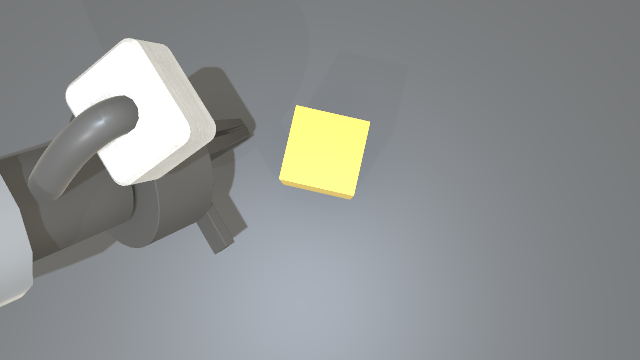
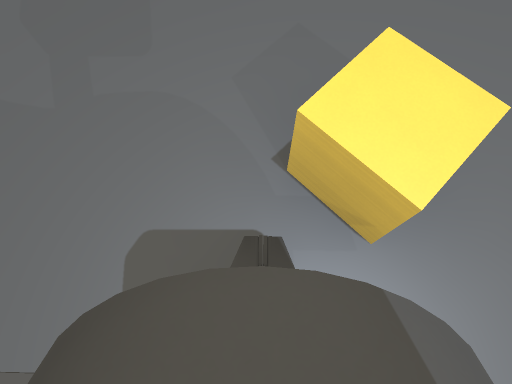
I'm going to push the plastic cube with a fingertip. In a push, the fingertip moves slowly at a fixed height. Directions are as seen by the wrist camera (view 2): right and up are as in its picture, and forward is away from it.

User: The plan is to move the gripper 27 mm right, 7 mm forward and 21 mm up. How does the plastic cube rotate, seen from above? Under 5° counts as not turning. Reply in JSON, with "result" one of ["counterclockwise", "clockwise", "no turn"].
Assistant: {"result": "no turn"}

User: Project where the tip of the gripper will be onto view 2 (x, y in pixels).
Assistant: [343, 177]

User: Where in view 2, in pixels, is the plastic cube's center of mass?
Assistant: [379, 144]

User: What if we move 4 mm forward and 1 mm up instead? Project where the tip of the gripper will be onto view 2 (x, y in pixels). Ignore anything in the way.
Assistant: [262, 237]
